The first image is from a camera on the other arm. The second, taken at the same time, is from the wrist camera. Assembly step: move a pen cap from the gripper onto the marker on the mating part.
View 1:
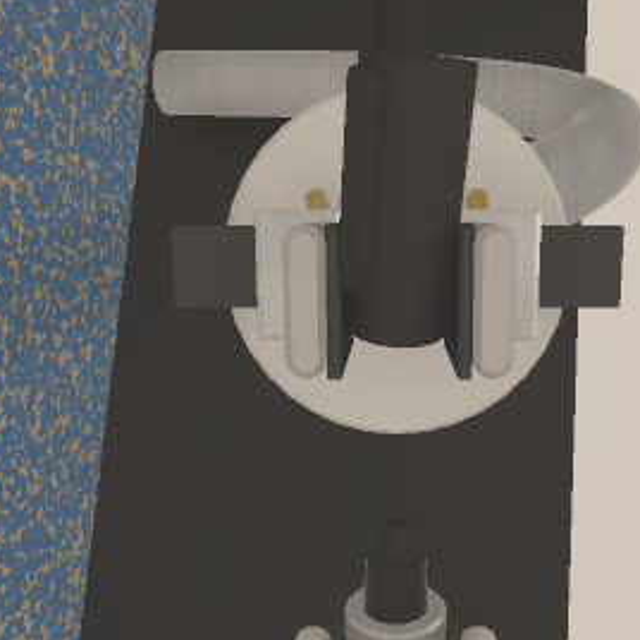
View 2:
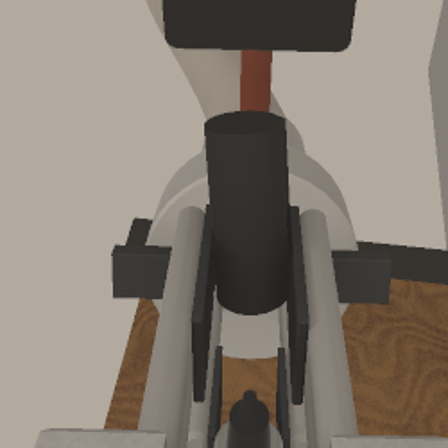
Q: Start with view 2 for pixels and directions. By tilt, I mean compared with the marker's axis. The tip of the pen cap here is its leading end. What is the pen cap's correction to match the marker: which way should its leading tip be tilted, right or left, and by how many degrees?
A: Left, 5 degrees
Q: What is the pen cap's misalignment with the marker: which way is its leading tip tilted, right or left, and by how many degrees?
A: Right, 5 degrees
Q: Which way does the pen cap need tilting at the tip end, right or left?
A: Left
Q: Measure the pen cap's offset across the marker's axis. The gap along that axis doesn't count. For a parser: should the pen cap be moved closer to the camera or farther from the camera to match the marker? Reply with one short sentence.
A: It should be moved farther from the camera.
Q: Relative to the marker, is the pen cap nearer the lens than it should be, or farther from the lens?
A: Nearer
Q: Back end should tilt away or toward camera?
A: toward
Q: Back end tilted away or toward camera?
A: away
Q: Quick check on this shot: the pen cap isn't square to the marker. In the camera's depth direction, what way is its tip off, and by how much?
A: Toward the camera, 8°
